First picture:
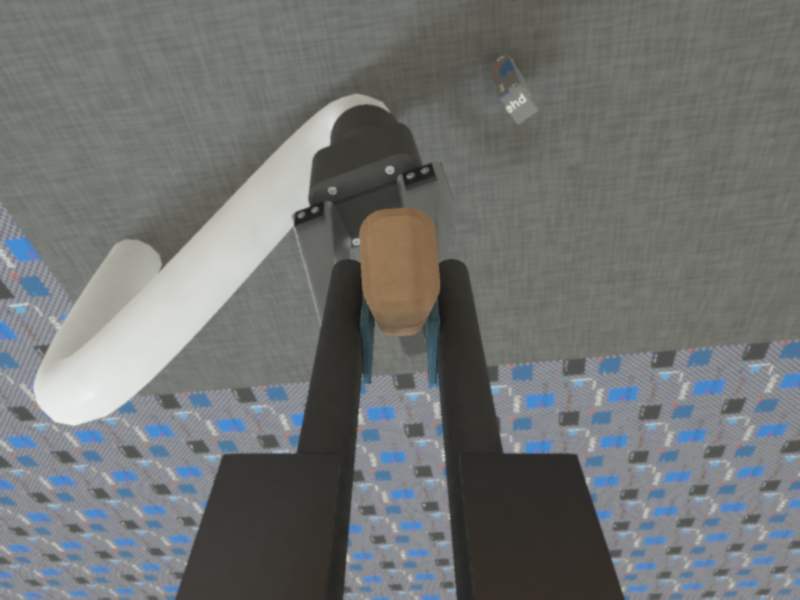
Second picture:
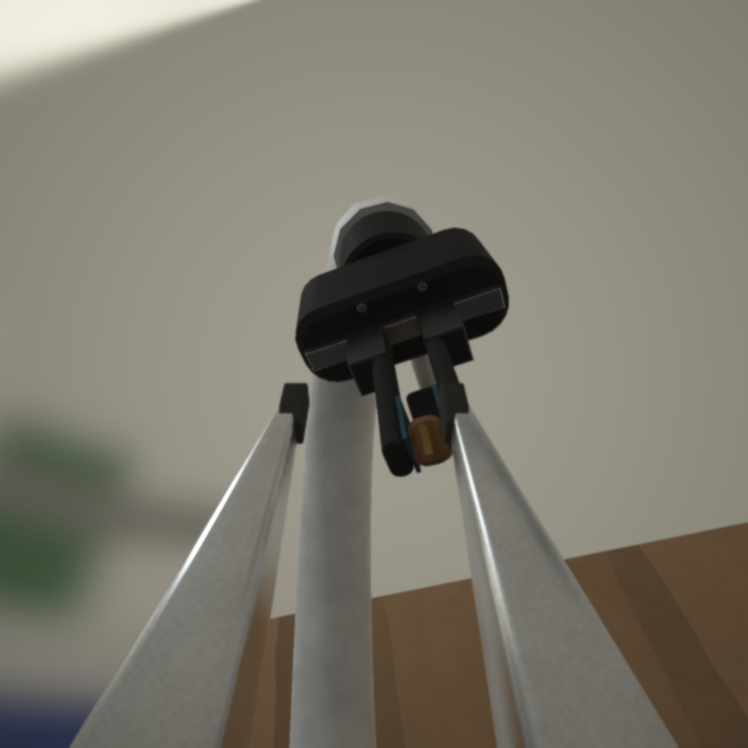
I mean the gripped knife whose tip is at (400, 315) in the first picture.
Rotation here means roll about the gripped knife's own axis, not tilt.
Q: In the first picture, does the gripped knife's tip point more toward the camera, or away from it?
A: away

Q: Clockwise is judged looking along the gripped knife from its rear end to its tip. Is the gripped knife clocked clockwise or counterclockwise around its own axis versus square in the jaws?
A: counterclockwise
